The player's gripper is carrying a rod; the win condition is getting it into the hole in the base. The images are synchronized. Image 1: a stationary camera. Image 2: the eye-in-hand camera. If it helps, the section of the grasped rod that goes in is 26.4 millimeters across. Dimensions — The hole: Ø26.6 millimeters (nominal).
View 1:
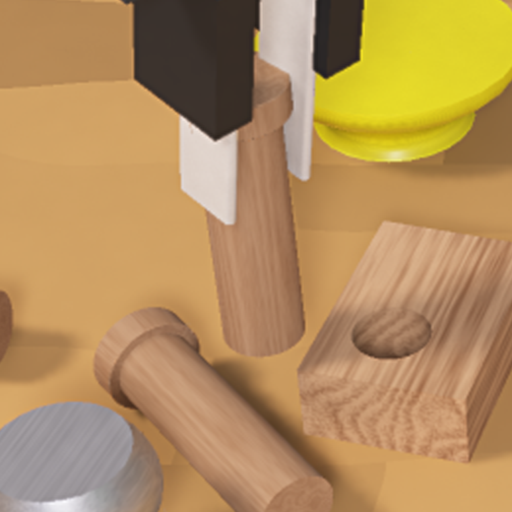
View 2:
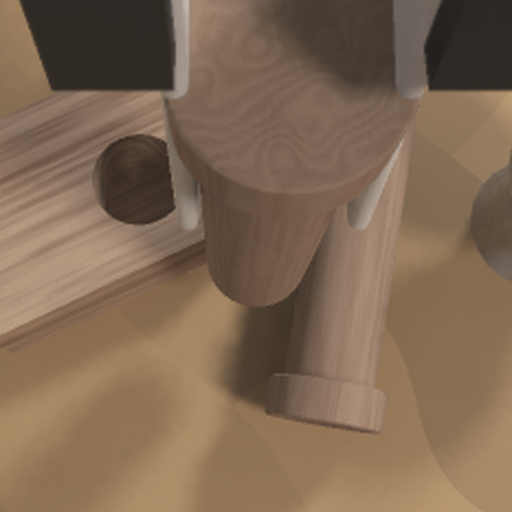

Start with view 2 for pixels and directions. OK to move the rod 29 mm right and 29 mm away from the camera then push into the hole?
Not yet. That move goes the wrong way. Shift the rod 29 mm left and 29 mm away from the camera. Then push it straight in.

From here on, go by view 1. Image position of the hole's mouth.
[391, 333]

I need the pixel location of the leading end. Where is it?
[264, 330]

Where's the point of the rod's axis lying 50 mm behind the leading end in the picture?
[248, 208]

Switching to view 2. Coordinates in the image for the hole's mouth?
[139, 179]

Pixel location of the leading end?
[256, 257]

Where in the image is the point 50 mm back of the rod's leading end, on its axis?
[268, 193]

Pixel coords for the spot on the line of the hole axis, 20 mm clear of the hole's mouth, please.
[129, 150]

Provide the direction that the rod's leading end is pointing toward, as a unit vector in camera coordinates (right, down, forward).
[0.00, 0.13, 0.99]

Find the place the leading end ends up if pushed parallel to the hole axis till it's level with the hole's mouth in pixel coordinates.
[255, 265]

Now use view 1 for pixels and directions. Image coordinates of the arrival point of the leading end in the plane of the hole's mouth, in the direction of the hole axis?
[266, 350]

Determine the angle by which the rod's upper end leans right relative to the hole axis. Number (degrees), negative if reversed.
0
